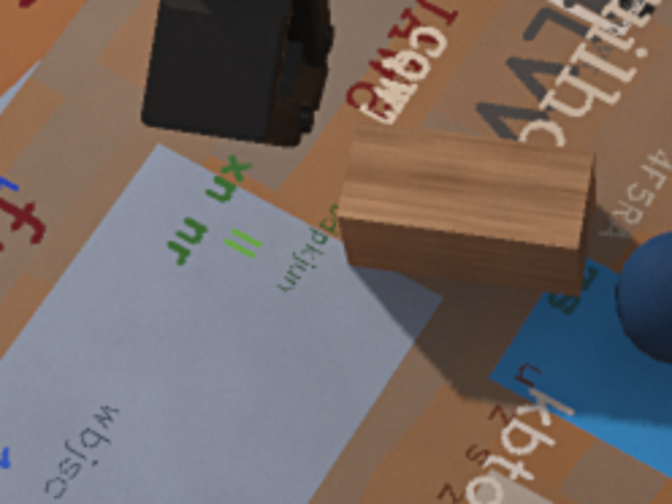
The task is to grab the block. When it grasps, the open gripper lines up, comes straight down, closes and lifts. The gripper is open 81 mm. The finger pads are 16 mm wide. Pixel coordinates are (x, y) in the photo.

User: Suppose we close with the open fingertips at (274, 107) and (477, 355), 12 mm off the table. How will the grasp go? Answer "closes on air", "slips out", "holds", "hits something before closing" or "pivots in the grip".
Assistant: slips out
